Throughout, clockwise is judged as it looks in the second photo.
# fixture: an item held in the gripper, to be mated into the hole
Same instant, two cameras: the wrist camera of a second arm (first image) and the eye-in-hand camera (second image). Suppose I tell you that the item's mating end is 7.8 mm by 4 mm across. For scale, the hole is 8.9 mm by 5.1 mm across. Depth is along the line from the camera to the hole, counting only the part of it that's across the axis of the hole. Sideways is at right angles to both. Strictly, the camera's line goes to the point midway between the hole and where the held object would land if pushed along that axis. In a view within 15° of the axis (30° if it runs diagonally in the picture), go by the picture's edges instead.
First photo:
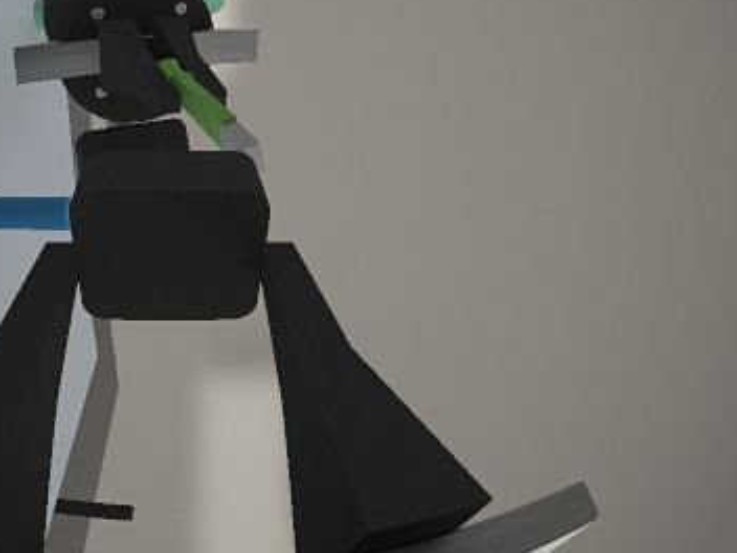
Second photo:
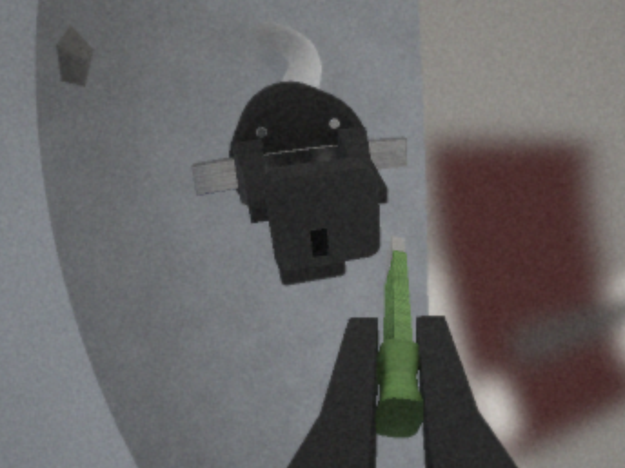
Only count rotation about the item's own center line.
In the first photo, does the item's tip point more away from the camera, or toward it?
toward

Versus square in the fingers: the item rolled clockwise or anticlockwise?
clockwise
